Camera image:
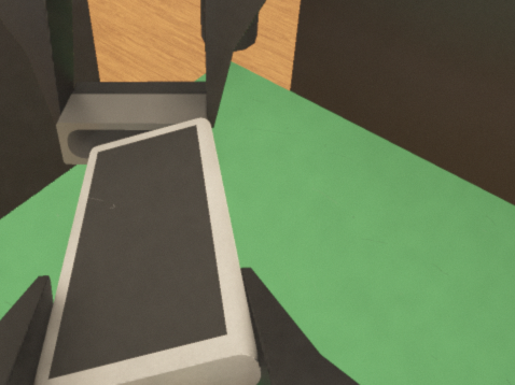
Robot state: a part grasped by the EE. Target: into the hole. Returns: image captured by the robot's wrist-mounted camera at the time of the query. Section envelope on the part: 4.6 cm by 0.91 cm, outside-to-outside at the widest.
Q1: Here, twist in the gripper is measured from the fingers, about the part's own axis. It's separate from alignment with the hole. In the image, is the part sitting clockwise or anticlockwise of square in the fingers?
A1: anticlockwise
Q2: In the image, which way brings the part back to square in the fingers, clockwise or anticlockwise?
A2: clockwise
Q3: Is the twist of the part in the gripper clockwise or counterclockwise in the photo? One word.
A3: counterclockwise
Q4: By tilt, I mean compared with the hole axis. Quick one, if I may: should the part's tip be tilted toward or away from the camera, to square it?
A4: Toward
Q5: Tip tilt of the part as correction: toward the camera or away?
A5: As correction, the tip should be tilted 12° toward the camera.
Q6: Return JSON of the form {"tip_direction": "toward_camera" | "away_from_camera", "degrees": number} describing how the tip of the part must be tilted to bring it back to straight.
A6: {"tip_direction": "toward_camera", "degrees": 12}
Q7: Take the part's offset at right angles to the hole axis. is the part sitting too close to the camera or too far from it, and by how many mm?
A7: too close to the camera, 6.7 mm
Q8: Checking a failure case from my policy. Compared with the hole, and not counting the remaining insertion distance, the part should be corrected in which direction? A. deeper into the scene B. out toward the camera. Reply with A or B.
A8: A
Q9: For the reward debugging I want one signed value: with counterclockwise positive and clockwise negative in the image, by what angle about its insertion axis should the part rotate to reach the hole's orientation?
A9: -13°
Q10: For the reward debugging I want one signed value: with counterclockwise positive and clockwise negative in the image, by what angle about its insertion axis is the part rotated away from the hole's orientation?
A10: 13°
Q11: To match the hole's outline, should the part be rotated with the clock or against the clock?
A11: with
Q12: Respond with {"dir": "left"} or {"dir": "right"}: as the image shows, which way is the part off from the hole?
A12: {"dir": "right"}
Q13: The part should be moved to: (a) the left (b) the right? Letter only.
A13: a
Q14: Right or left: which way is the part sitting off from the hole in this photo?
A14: right
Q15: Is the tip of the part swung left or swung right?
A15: It's swung left.
